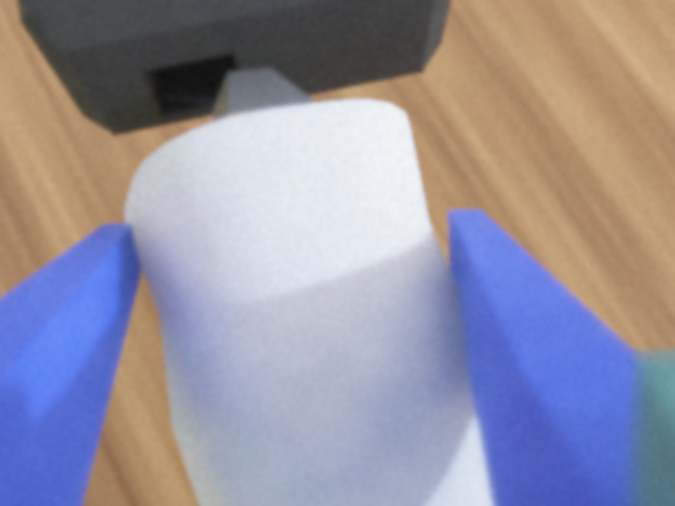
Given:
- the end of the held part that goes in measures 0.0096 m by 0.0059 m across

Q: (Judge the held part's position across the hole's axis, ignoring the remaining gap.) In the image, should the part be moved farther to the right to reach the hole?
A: No
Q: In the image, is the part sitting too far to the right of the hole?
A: Yes
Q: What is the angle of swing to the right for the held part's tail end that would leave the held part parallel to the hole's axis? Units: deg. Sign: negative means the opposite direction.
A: -3
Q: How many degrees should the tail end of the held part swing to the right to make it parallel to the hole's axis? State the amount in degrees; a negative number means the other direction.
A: -3
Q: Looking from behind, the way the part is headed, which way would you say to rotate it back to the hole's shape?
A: Counterclockwise.
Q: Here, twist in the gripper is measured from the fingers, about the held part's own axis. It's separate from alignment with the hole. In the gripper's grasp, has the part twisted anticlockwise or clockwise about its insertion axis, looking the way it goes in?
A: Clockwise
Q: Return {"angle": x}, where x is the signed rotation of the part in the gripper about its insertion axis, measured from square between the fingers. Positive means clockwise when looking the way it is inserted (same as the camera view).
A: {"angle": 17}
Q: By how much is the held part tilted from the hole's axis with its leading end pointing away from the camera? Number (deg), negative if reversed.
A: 7
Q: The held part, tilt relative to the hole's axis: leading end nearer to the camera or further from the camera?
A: further
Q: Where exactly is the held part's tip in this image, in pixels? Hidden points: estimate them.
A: [242, 87]
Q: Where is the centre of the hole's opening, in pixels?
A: [196, 87]
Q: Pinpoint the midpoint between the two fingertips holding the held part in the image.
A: [294, 240]
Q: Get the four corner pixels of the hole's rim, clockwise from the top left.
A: [141, 72], [233, 53], [244, 100], [163, 117]
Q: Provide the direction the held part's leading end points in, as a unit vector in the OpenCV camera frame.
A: [-0.28, -0.88, 0.37]
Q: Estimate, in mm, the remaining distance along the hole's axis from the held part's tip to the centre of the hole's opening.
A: 0.7 mm
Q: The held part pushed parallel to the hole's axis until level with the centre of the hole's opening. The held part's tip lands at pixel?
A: [240, 78]
